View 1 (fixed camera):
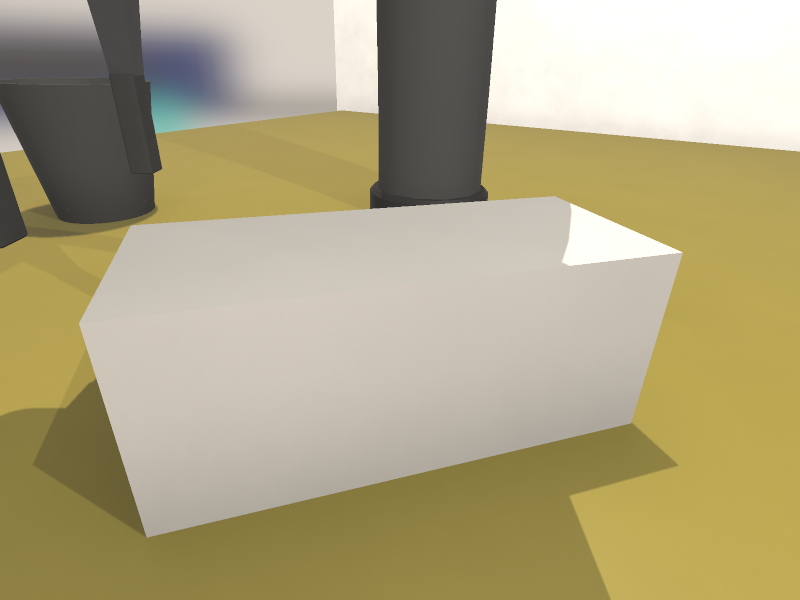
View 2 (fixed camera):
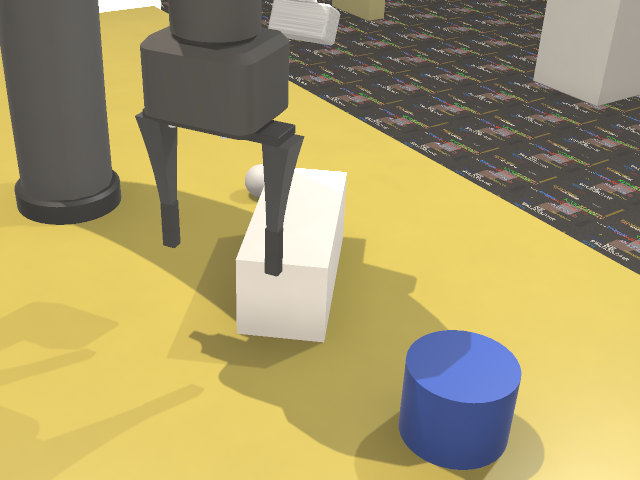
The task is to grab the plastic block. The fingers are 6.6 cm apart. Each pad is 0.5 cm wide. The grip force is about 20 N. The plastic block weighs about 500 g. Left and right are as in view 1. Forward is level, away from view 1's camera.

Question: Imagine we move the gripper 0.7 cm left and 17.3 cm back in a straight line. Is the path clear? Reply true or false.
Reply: true
